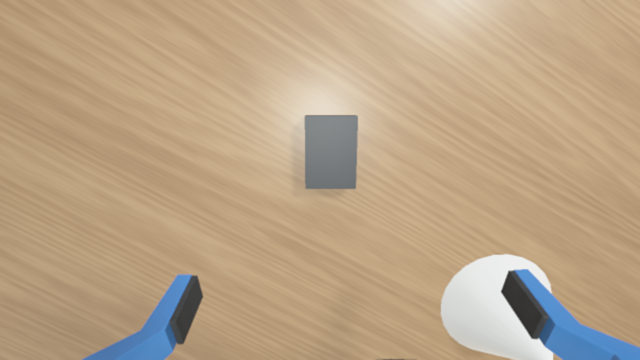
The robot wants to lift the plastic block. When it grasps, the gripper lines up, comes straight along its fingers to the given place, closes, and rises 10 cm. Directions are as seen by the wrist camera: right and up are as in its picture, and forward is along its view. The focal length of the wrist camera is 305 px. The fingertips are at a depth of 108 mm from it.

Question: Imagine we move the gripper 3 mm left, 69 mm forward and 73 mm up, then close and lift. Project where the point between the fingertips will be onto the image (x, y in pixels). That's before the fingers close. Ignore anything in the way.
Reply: [333, 116]

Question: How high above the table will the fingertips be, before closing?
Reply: 10 mm

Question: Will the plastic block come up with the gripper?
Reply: Yes.

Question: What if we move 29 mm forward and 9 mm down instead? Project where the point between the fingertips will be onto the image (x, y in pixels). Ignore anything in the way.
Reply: [345, 280]

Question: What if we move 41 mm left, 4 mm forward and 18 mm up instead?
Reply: [238, 230]

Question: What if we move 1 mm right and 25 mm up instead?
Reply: [354, 211]

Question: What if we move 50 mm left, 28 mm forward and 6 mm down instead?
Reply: [232, 274]

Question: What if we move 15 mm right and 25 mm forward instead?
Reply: [381, 263]

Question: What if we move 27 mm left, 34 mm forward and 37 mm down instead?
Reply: [286, 336]

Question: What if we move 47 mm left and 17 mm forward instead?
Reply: [233, 268]
